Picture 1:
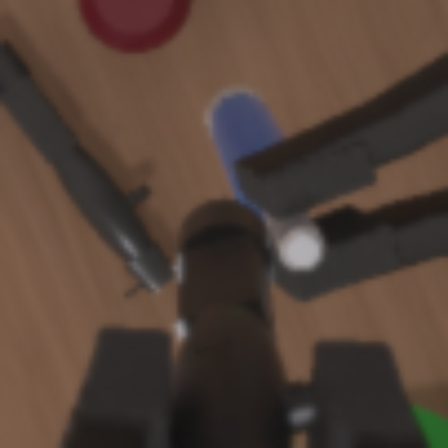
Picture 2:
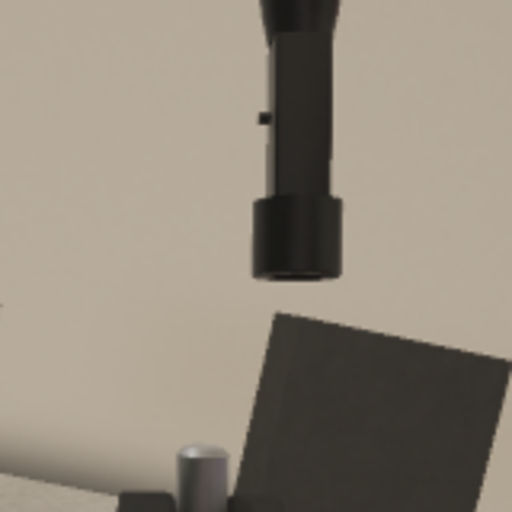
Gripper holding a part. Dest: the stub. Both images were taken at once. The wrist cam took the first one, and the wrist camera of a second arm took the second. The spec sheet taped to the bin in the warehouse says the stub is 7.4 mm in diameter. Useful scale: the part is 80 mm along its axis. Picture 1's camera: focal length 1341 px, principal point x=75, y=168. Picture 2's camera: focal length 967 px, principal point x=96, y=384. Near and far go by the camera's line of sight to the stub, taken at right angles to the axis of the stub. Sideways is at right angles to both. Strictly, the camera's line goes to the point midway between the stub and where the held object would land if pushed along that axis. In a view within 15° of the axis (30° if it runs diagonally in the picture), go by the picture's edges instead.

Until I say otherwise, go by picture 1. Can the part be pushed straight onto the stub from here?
Not yet. Tilt the part's back end 5 degrees right, pivoting on its leading end. Shift the part 10.5 mm right and 14.4 mm farther from the camera. Then guide it straight on.
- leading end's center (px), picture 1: x=224, y=241
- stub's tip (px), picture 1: x=303, y=251
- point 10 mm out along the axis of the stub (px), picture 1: x=313, y=271
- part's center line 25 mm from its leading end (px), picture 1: x=226, y=309
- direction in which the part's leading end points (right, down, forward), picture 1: [0.09, -0.29, 0.95]
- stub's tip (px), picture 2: x=203, y=446
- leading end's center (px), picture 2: x=296, y=277
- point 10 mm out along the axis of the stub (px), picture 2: x=205, y=375
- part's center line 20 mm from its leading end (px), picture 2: x=298, y=142
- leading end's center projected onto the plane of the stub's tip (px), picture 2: x=289, y=438
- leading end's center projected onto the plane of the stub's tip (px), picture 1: x=210, y=196

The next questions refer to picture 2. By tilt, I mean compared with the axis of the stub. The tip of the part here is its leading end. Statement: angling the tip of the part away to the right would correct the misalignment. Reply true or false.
false

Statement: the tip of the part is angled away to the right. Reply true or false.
true
